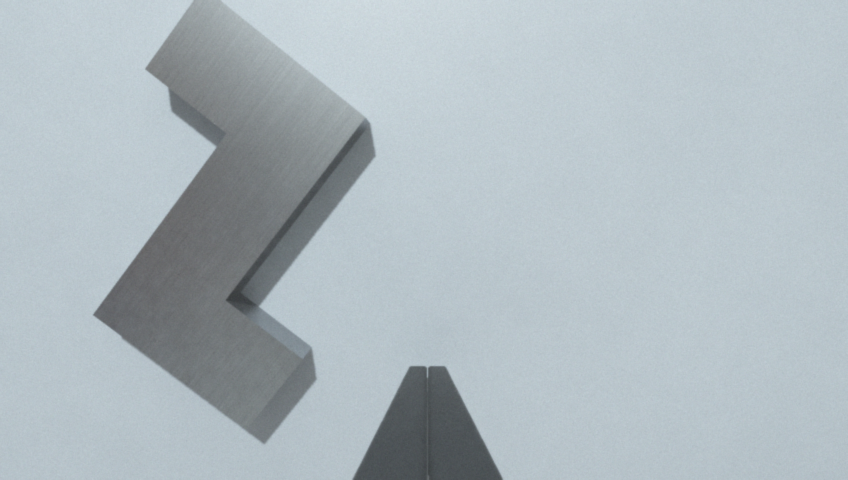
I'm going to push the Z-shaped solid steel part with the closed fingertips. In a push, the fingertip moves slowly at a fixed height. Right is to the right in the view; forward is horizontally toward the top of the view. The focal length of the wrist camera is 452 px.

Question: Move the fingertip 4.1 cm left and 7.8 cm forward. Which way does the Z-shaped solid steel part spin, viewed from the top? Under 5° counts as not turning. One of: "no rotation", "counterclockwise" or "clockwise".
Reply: counterclockwise

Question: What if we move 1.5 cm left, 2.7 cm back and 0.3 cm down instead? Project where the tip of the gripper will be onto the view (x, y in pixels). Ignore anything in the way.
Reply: (379, 450)
